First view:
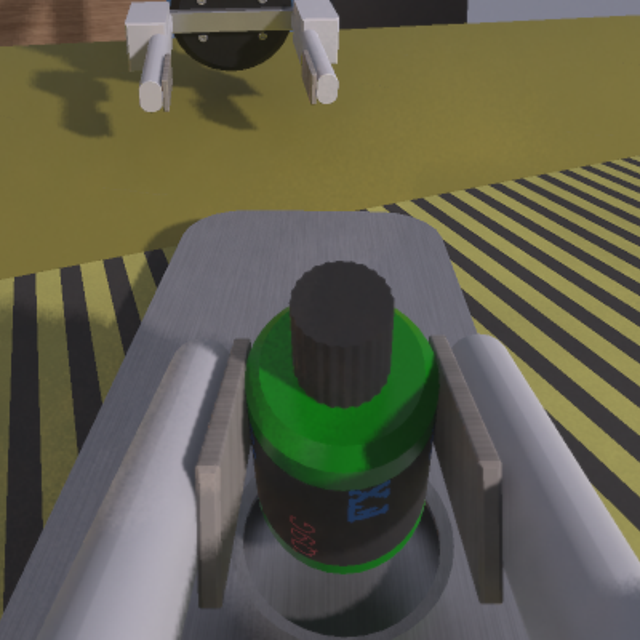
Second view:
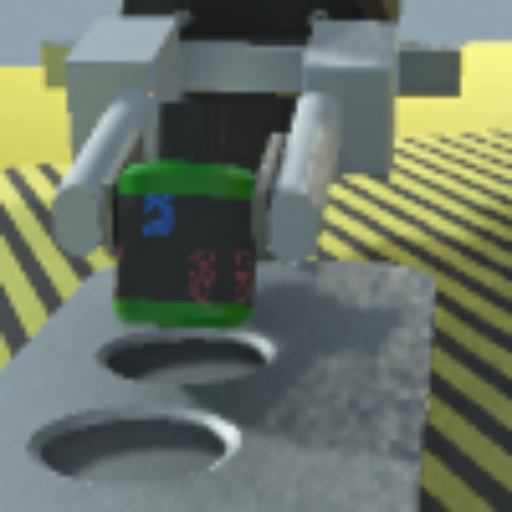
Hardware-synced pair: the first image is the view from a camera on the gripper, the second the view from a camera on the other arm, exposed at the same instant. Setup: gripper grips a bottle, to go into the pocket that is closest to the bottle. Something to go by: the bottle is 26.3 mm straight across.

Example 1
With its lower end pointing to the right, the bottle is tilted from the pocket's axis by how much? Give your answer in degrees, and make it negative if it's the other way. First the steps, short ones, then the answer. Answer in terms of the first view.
Lower end at (341, 480)
30 mm back along its center line: (341, 360)
If it were straight, that would be at (344, 309)
The difference has a component of 1.7 px to the left
At about 7.1 px/mm, that's 1.7 / 7.1 = 0.2 mm
Its top leans asin(0.2 / 30) = 0° that way
Answer: 0

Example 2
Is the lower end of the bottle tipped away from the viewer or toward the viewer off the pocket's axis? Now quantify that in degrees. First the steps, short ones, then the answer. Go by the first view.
If it were straight, the bottle would be seen about 45° from end-on
It's seen about 27° from end-on
Its top leans 45 - 27 = 18° toward the viewer, so its lower end points away from the viewer
Answer: 18 degrees away

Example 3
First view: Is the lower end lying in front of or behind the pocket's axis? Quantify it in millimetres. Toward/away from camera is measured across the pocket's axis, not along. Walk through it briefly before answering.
The first view: lower end at (341, 480), pocket at (341, 525)
The second view: lower end at (182, 327), pocket at (185, 353)
Let g be the gap along the axis, d the offset away from the first view's camera, and s the offset to the right in the first view
s ≈ -0.1 mm
In the first view it looks 5.8 mm out along the axis: 0.67 g + 0.74 d = 5.8
In the second view it looks 5.0 mm out along the axis: 0.95 g - 0.31 d + 0.07 s = 5.0
Solving: g = 6.0 mm, d = 2.4 mm
Answer: 2.4 mm behind
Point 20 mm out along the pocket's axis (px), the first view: (343, 415)
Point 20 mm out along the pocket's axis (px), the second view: (182, 251)
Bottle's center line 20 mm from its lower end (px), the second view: (187, 221)
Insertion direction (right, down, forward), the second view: [0.03, 0.98, 0.22]
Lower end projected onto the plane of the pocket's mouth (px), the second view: (183, 357)
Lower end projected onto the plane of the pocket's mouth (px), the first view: (340, 512)

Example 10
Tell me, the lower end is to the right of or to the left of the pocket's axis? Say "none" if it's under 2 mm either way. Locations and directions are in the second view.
none

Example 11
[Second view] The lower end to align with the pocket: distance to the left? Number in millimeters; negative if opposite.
-0.4
